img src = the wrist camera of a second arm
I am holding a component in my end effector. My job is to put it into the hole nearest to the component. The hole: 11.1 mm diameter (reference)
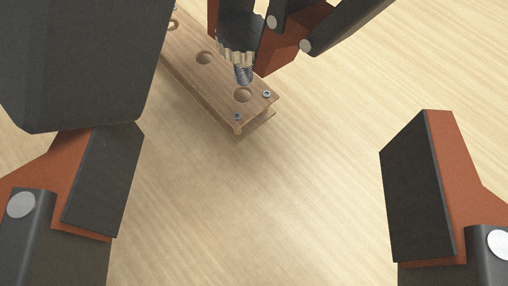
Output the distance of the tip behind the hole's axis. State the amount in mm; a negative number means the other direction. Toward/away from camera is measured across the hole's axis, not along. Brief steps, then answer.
Tip at (243, 79), hole at (242, 94)
Gap along the axis ≈ 18.7 mm
Pushed straight in, it lands at (243, 99)
Its miss has a component of 5.0 px toward the viewer
Scale that way ≈ 1.43 px/mm
Offset = 5.0 / 1.43 = 3.5 mm
Answer: -3.5
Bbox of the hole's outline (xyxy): [233, 86, 251, 102]
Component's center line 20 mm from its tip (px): (243, 51)
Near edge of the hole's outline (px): (242, 102)
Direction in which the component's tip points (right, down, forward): [-0.01, 0.42, 0.91]
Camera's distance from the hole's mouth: 16.8 cm
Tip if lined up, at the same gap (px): (242, 73)
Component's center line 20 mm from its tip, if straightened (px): (243, 51)
